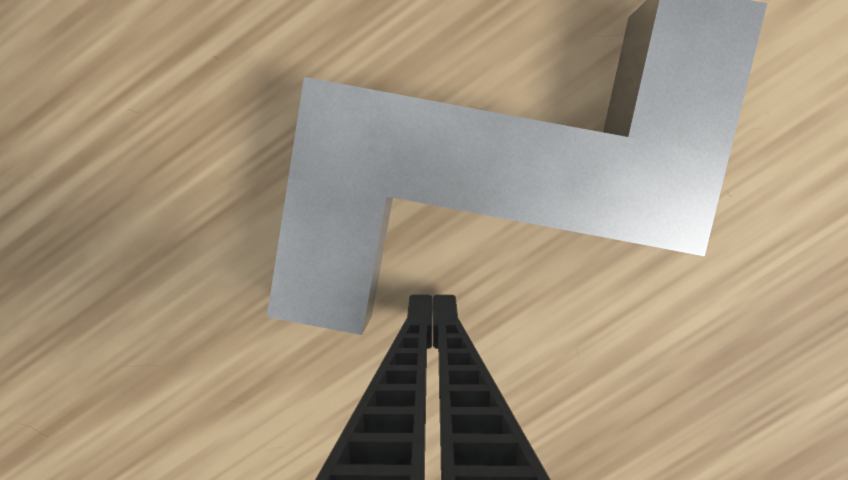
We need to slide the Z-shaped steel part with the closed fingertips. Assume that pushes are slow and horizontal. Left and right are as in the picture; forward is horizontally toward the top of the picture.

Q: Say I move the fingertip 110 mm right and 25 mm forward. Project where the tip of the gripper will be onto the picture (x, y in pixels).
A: (760, 233)

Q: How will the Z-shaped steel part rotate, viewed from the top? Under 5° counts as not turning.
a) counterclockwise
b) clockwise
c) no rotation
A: c

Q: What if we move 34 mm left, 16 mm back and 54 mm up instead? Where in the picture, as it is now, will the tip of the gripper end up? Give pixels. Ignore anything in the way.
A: (277, 438)
